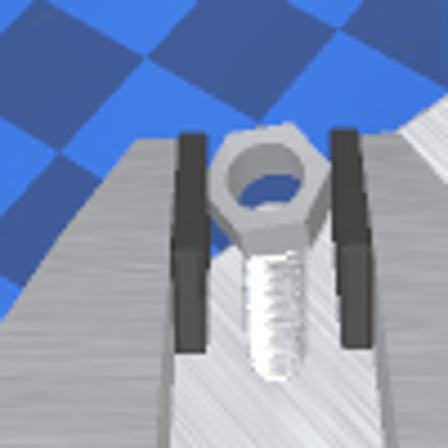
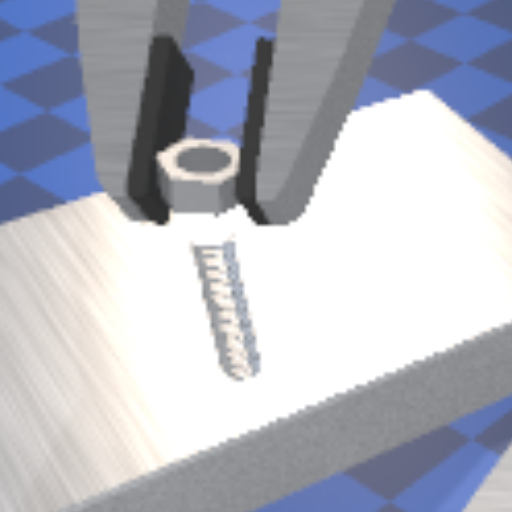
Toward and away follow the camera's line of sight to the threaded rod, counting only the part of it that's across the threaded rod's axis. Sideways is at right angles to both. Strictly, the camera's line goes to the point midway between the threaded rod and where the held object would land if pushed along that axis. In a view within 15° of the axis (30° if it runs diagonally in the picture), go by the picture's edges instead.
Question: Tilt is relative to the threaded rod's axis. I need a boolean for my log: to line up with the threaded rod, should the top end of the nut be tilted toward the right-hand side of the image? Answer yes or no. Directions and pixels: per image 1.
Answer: yes
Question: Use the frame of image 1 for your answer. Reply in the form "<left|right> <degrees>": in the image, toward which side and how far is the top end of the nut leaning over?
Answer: left 8
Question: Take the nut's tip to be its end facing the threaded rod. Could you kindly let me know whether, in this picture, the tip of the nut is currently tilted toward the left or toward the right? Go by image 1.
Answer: The tip is tilted toward the right.
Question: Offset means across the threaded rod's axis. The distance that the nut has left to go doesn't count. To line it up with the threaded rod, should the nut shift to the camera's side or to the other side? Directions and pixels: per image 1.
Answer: the other side
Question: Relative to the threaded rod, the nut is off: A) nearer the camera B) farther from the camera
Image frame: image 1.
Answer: A
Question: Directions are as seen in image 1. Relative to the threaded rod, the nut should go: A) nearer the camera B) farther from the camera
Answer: B
